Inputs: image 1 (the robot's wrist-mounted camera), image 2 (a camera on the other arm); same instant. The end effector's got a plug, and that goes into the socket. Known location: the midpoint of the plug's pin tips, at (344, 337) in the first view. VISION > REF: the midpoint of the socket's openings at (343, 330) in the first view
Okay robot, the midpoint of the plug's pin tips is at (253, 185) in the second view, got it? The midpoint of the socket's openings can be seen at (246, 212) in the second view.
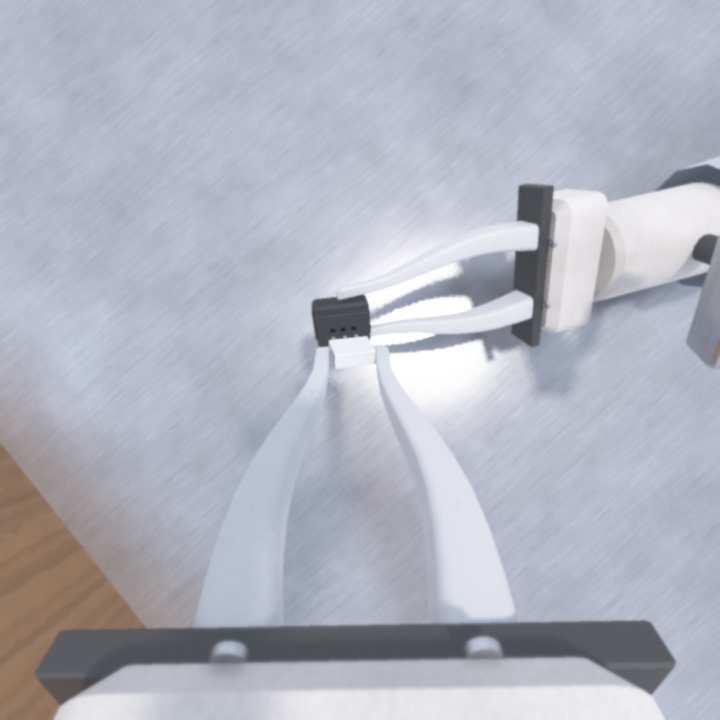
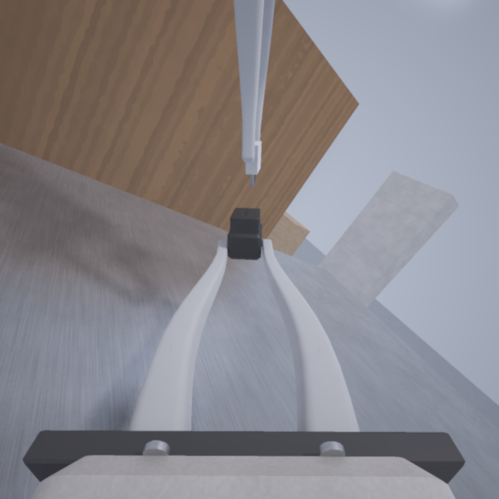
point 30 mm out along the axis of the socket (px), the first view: (347, 359)
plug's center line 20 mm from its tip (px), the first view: (354, 357)
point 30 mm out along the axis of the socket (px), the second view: (247, 157)
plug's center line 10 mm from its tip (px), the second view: (253, 166)
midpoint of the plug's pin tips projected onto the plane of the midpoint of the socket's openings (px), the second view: (252, 212)
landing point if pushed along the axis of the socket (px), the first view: (342, 323)

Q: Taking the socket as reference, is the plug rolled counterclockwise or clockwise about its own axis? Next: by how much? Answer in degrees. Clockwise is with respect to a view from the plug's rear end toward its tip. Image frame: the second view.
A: clockwise, 4°

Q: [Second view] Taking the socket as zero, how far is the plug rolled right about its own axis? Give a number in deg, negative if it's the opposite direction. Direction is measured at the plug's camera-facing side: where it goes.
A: -4

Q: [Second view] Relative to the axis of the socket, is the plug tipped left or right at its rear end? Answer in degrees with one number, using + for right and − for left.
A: 0

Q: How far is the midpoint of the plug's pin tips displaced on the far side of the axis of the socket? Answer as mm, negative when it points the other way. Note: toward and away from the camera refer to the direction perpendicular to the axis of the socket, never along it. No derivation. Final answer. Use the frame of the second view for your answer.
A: 0

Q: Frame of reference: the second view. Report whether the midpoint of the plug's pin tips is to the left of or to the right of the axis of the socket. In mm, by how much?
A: right, 3 mm

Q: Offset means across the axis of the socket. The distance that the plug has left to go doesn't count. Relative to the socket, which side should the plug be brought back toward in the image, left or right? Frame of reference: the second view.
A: Left

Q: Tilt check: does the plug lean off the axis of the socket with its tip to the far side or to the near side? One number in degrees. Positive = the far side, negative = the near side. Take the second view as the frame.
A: 8

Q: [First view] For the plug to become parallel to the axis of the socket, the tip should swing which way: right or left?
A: right
